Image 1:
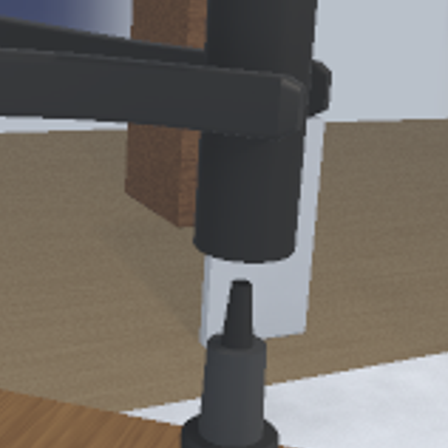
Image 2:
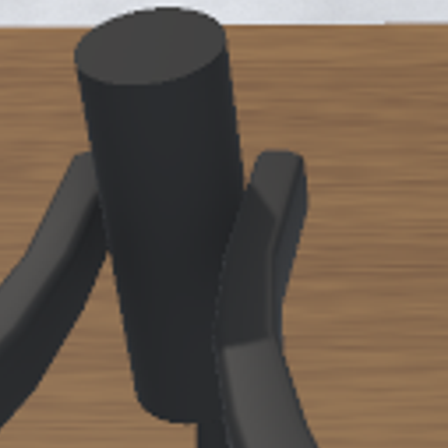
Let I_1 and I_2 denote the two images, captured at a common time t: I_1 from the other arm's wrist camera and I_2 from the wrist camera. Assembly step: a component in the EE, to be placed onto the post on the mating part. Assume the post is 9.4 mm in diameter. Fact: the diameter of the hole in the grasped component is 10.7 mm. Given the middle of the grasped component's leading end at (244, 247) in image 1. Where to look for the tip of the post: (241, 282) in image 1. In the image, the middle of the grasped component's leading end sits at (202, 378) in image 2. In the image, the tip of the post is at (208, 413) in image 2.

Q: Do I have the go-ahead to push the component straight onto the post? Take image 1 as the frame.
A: Yes. It's lined up and straight, so guide it straight on.
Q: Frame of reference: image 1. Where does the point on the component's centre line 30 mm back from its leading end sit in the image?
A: (260, 25)
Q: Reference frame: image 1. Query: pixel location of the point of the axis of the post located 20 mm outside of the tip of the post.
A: (251, 141)
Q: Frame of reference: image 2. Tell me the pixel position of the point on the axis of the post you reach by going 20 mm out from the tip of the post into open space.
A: (185, 269)
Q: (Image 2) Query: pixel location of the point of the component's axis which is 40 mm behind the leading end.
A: (153, 61)
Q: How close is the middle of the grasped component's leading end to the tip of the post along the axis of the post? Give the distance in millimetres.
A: 5 mm
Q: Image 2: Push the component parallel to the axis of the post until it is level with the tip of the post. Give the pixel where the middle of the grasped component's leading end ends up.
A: (208, 413)
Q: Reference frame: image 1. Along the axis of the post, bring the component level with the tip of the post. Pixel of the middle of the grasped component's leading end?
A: (241, 282)
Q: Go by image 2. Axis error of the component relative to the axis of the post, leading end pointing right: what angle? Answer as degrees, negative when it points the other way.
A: 0.0
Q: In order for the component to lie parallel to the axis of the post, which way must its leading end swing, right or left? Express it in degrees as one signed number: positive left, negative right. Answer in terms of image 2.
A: 0.0
